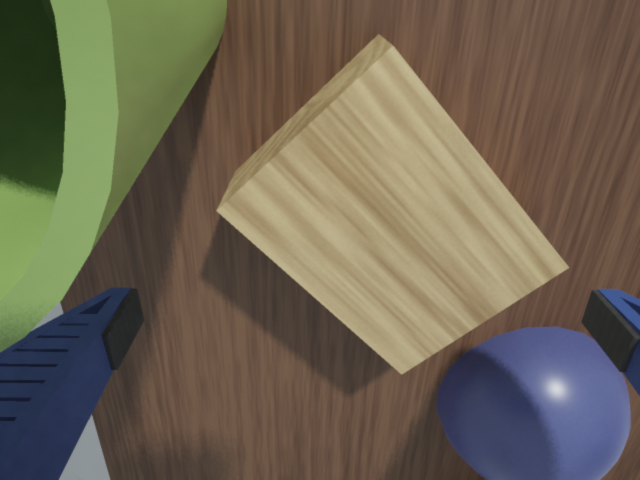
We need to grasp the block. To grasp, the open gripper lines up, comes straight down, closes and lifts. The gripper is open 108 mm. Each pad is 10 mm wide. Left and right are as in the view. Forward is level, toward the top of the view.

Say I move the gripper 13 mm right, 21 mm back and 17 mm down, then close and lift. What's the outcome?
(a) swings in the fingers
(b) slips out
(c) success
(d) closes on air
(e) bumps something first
b
